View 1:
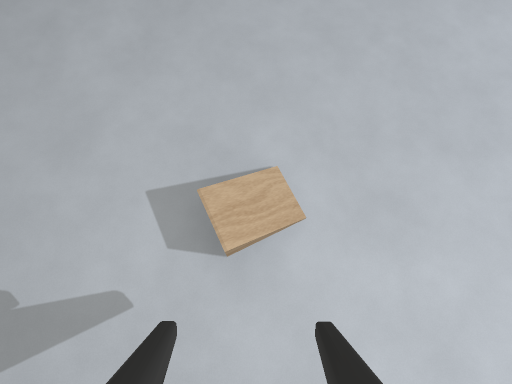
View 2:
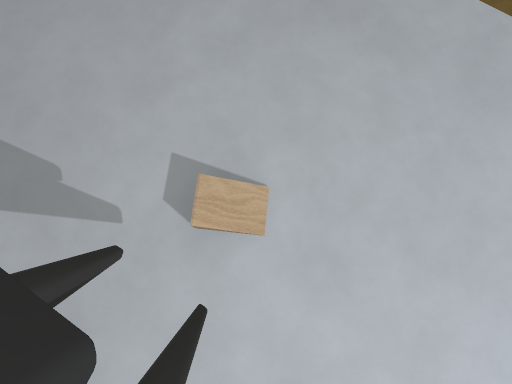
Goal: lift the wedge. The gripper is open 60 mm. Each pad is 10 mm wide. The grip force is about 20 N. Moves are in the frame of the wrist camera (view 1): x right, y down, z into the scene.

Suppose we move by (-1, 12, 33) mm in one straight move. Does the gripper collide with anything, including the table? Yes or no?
No

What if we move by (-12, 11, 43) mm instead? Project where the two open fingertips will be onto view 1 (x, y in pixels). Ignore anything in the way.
(175, 312) and (278, 312)

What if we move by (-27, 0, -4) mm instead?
(108, 333) and (252, 333)

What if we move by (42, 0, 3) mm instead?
(274, 326) and (409, 326)

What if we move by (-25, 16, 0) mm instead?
(118, 367) and (257, 366)

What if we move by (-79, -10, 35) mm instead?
(50, 280) and (160, 280)

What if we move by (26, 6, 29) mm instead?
(239, 315) and (352, 315)

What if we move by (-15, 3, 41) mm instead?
(169, 300) and (274, 300)
